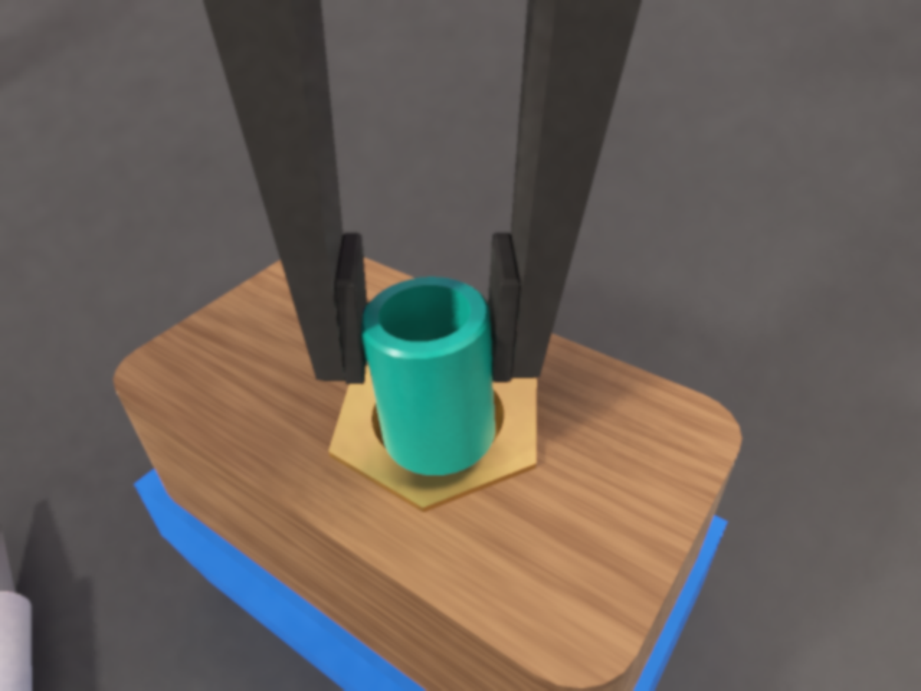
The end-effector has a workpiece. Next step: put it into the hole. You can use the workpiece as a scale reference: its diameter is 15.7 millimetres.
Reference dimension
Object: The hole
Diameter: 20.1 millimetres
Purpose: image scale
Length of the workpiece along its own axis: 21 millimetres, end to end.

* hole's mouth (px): [437, 413]
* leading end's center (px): [439, 430]
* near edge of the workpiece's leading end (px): [441, 474]
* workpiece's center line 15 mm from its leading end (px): [429, 350]
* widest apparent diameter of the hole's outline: 133 px
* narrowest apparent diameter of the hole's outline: 97 px
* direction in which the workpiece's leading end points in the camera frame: [0.06, 0.76, 0.65]
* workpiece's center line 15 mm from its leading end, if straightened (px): [434, 349]
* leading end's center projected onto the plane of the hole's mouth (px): [440, 447]

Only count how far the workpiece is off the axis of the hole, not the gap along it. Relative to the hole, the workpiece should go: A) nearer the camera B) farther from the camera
B

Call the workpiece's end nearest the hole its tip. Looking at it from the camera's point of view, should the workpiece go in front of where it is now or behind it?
behind

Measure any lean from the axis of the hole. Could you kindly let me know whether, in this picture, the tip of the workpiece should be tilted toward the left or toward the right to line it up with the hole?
The tip should be tilted toward the left.
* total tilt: 3°
